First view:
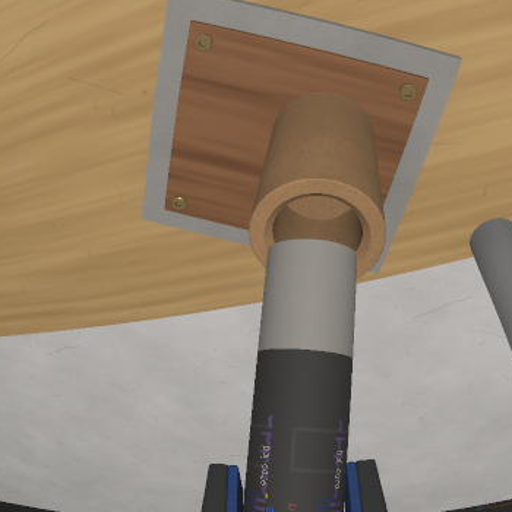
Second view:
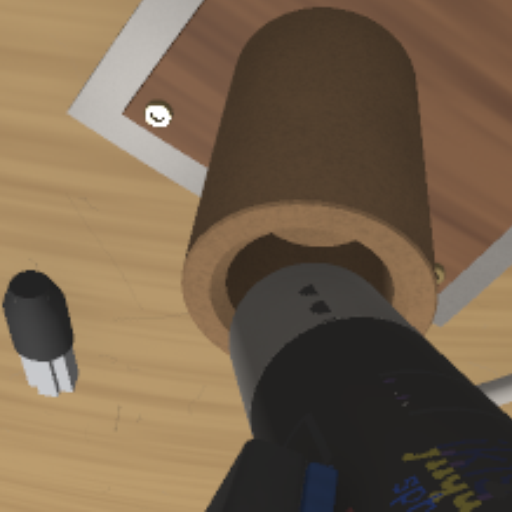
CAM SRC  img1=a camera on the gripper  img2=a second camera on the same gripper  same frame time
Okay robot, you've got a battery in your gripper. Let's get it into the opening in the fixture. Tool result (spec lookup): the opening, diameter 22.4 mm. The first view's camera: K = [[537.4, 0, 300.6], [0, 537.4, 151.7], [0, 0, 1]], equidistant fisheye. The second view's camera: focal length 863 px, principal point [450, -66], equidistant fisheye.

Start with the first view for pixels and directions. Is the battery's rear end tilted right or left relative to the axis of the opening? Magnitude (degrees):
0°
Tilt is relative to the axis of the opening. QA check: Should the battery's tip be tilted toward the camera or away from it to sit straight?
The tip should be tilted 32° away from the camera.
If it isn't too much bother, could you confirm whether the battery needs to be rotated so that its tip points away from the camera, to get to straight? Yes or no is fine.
Yes
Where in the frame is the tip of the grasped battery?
[312, 253]
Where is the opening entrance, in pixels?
[317, 238]
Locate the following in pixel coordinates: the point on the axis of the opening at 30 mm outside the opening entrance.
[311, 327]
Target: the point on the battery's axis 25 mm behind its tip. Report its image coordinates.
[304, 358]
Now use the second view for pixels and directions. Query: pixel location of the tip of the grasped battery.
[312, 340]
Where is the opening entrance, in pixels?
[309, 301]
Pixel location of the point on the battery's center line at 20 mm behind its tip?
[346, 397]
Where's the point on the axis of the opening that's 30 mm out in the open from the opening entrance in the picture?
[298, 491]
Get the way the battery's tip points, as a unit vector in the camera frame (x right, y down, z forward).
[-0.32, 0.14, 0.93]
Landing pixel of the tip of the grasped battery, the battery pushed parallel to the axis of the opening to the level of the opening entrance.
[313, 305]
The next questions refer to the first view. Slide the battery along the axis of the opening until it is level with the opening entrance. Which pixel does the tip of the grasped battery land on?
[313, 236]
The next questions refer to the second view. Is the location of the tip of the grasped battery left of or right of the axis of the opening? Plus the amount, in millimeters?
1 mm right
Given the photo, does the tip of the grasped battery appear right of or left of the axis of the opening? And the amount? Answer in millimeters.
1 mm right
